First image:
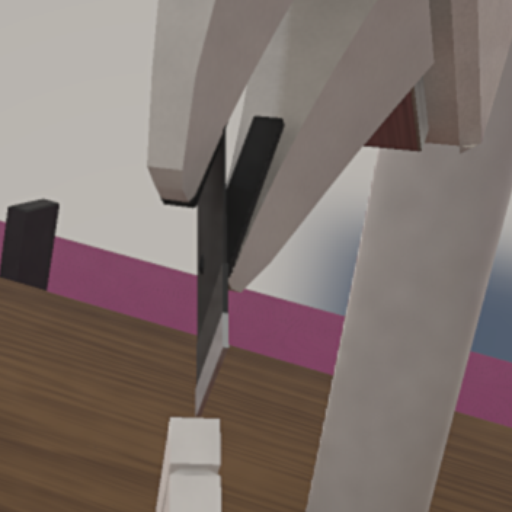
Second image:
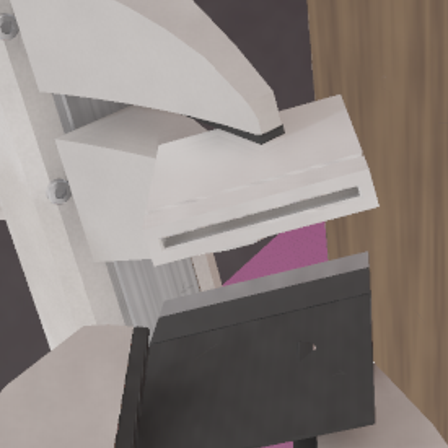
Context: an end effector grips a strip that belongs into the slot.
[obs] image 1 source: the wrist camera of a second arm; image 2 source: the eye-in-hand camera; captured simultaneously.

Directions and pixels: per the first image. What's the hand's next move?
Tilt the strip's rear end 6° farther from the camera, pivoting on its leading end. Move the strip 3.1 mm left. Then push it straight in.
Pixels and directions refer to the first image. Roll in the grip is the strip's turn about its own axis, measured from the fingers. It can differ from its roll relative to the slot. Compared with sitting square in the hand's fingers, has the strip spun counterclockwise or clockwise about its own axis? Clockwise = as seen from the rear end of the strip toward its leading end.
counterclockwise
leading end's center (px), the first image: [210, 385]
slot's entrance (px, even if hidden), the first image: [184, 469]
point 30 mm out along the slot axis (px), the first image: [184, 250]
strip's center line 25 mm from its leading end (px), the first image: [210, 200]
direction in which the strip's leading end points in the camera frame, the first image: [-0.01, 0.96, -0.29]
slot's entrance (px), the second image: [259, 218]
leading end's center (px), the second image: [264, 279]
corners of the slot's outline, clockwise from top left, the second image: [160, 239], [357, 186], [360, 196], [163, 249]
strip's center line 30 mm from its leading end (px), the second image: [239, 432]
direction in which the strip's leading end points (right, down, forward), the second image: [0.16, -0.30, 0.94]
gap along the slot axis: 10.6 mm
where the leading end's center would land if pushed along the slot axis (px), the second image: [261, 242]
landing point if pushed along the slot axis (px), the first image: [211, 468]
